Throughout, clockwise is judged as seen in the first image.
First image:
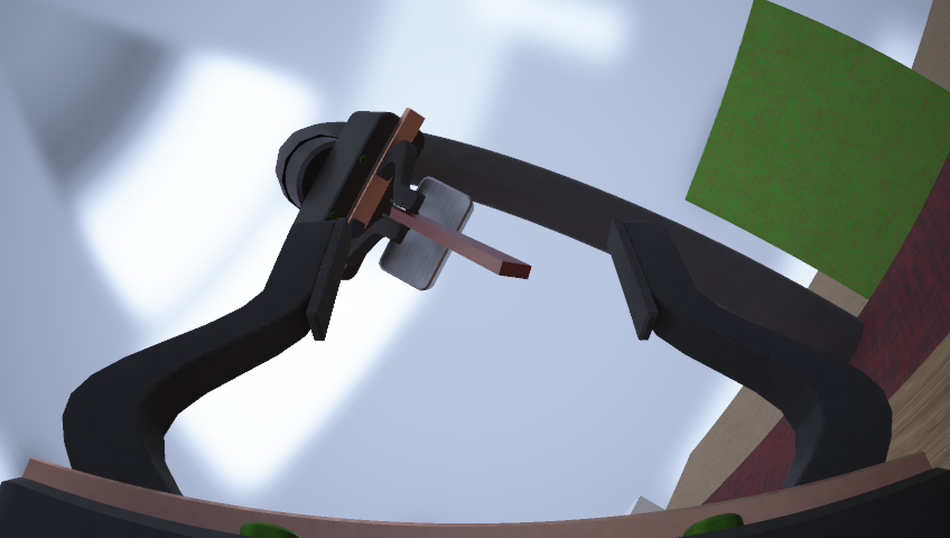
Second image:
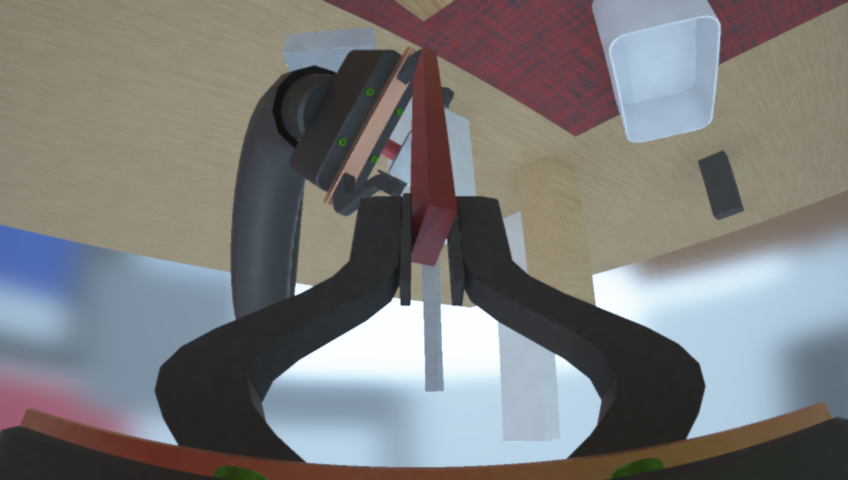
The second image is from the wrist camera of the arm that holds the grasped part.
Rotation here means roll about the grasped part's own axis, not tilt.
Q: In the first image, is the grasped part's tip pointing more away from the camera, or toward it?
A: toward

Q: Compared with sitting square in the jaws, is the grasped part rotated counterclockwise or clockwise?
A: counterclockwise

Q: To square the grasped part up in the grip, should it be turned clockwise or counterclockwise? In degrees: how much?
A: clockwise, 15 degrees
